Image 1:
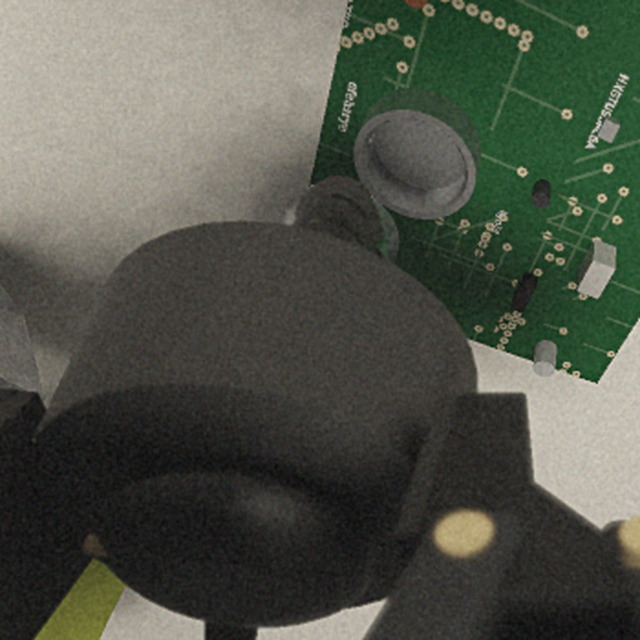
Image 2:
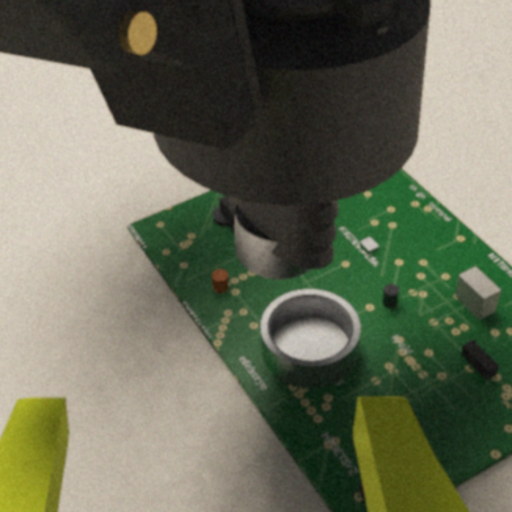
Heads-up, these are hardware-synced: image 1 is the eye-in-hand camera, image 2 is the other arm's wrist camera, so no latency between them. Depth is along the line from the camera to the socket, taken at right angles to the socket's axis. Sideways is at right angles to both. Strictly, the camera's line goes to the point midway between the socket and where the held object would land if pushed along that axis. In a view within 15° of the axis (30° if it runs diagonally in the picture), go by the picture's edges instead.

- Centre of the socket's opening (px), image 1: (415, 167)
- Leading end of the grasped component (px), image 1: (343, 229)
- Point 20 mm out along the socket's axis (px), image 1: (392, 231)
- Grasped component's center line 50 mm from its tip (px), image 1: (263, 484)
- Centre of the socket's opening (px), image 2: (310, 326)
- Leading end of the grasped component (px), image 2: (278, 250)
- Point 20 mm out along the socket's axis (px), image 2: (312, 263)
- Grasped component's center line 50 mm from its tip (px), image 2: (289, 22)
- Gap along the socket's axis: 26.4 mm
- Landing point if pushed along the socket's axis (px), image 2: (279, 334)
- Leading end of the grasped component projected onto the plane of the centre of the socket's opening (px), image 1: (379, 144)
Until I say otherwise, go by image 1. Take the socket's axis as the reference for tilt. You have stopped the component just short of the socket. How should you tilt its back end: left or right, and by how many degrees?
Left, 3°
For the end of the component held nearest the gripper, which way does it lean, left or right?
right
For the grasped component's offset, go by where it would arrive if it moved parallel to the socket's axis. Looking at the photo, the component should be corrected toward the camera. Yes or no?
No
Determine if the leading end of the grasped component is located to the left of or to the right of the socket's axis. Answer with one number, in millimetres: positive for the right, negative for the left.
-7.1
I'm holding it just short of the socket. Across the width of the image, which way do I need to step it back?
To the right.
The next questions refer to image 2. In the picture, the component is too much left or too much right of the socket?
Too much left
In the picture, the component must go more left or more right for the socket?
More right
